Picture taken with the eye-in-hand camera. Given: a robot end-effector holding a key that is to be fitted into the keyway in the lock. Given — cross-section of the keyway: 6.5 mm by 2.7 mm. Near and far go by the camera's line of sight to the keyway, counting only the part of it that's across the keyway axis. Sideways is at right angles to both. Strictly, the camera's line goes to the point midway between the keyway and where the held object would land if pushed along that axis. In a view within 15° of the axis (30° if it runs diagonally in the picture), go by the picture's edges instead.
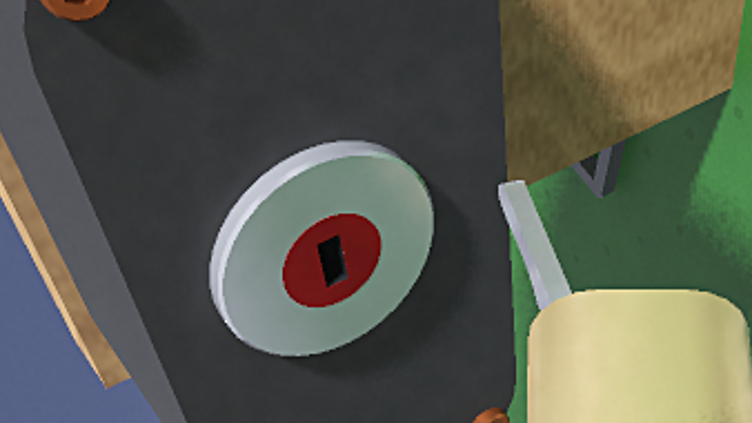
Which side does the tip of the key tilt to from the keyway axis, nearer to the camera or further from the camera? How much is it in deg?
further, 12 degrees
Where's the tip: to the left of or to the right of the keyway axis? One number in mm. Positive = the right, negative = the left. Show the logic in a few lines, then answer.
Tip at x=508, y=189, keyway at x=332, y=261
Gap along the axis ≈ 2.3 mm
Pushed straight in, it lands at x=497, y=177
Its miss has a component of 177.3 px to the right
Scale that way ≈ 9.05 px/mm
Offset = 177.3 / 9.05 = 19.6 mm
Answer: 19.6
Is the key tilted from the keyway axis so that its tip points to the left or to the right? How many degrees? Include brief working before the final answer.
Tip at x=508, y=189
10 mm back along its center line: x=531, y=245
If it were straight, that would be at x=559, y=240
The difference has a component of 25.1 px to the left
At about 9.32 px/mm, that's 25.1 / 9.32 = 2.7 mm
Its tail end leans asin(2.7 / 10) = 16° that way, so its tip points to the right
Answer: right, 16 degrees
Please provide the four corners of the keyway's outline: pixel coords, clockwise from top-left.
x=316, y=244, x=339, y=233, x=348, y=277, x=326, y=288
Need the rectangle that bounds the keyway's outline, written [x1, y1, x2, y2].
[316, 233, 348, 288]
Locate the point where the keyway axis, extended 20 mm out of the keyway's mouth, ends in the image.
x=430, y=377
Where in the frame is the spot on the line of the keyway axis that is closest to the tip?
x=343, y=274
